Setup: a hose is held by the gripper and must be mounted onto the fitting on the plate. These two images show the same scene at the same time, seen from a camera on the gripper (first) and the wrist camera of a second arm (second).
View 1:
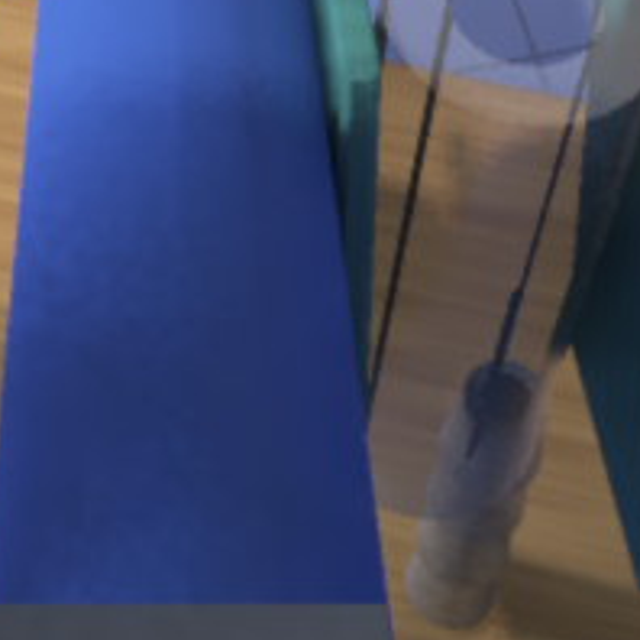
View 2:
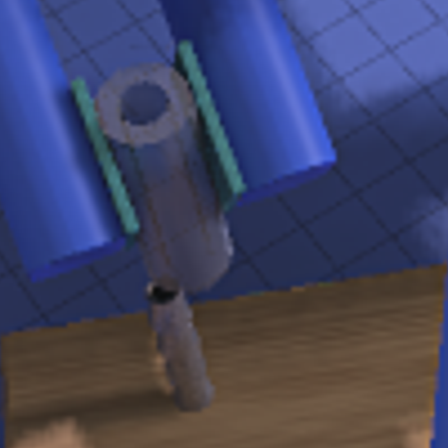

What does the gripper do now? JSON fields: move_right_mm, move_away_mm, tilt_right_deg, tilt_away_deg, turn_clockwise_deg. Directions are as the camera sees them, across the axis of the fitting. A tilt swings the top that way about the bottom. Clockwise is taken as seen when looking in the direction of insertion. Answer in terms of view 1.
{"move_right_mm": 3.3, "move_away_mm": 2.9, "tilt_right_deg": 0, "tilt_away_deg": -3, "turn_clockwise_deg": 0}
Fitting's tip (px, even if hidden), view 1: (505, 398)
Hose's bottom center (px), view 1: (424, 417)
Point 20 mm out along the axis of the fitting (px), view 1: (567, 187)
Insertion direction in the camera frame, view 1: [0.01, 0.57, 0.82]
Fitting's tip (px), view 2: (162, 290)
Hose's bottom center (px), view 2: (188, 256)
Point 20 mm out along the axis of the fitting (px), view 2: (134, 192)
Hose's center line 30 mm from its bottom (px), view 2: (145, 112)
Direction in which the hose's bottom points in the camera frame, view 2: [0.02, 0.53, 0.85]
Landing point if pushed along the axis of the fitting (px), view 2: (191, 265)
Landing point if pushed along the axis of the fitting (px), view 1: (419, 435)
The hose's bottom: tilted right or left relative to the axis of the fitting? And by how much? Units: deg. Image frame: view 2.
Right, 1°
